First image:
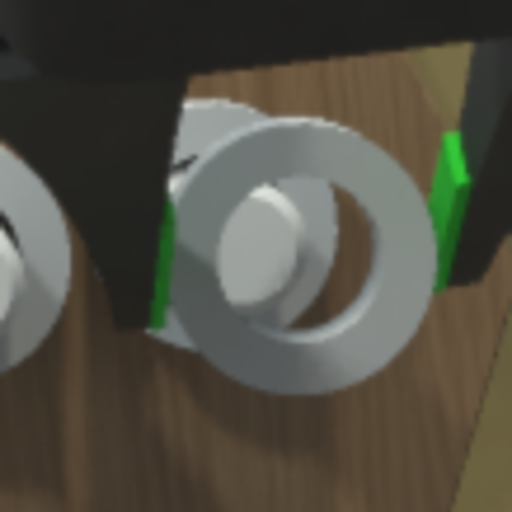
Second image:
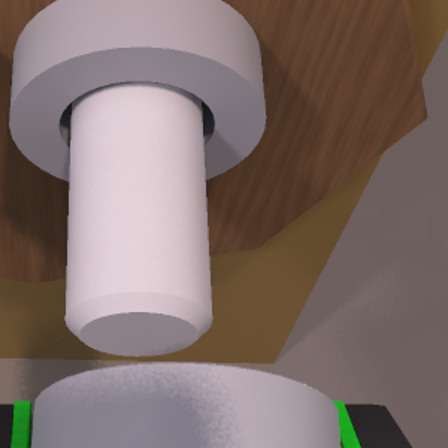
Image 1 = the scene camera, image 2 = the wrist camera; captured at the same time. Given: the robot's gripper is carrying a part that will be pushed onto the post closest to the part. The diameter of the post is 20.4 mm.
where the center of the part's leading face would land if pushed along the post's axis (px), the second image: (181, 336)
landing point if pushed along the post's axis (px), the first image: (281, 243)
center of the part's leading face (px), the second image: (183, 414)
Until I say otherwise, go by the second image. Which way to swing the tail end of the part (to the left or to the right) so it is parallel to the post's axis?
right
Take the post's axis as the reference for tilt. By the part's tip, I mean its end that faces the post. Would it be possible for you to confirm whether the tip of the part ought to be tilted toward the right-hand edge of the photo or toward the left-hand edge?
It ought to be tilted toward the left-hand edge.
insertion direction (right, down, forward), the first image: [-0.16, -0.13, 0.98]
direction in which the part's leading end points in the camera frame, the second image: [0.06, -0.87, 0.49]
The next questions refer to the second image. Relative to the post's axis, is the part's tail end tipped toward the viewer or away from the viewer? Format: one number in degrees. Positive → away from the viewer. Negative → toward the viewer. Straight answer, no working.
0
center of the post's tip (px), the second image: (138, 335)
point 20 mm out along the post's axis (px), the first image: (261, 263)
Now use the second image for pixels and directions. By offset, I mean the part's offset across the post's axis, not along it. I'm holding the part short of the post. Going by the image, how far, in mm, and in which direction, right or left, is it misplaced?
5.8 mm, right
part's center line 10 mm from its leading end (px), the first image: (299, 258)
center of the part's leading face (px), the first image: (292, 251)
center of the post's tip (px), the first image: (243, 249)
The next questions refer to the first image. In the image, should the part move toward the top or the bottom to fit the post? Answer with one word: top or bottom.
bottom
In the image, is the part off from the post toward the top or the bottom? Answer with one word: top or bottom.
top
